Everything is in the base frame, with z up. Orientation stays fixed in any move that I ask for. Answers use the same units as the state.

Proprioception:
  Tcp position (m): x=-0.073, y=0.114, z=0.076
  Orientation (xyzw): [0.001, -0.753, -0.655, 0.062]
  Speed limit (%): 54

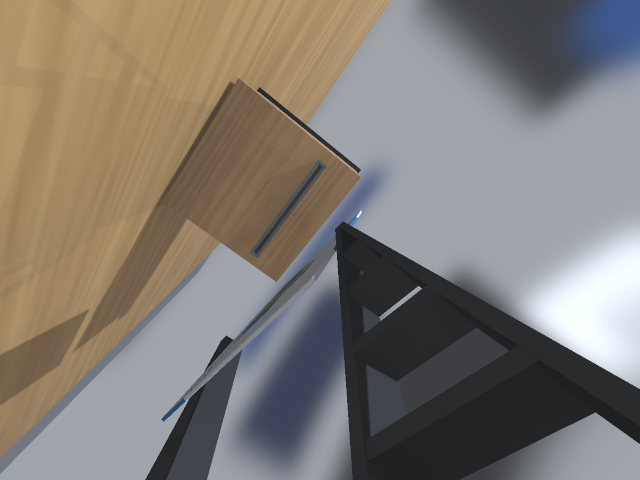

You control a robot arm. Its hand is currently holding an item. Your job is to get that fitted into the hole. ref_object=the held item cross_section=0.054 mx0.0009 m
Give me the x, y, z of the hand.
x=-0.073, y=0.114, z=0.076
